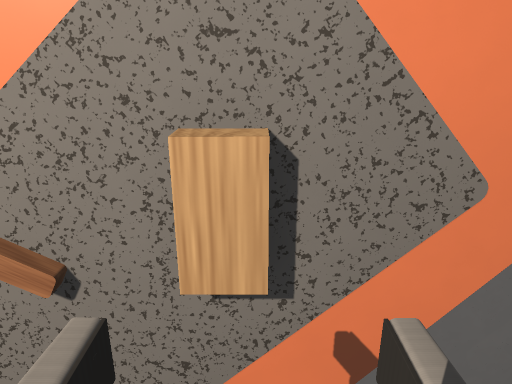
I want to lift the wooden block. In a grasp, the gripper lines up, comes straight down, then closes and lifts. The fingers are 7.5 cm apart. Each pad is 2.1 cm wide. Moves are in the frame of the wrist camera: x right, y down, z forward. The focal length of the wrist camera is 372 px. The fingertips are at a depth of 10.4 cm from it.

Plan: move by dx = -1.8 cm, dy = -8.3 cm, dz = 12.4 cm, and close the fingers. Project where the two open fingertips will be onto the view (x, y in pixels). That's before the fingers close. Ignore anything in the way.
(160, 128) and (282, 128)

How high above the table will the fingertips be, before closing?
0.9 cm

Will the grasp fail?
No.
